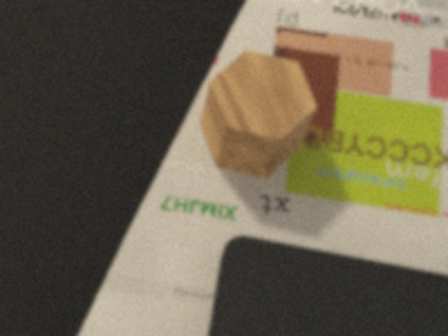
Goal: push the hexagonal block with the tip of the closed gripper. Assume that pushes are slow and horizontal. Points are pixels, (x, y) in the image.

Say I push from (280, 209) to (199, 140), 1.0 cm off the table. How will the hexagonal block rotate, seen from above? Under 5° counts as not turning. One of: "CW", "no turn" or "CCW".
CW
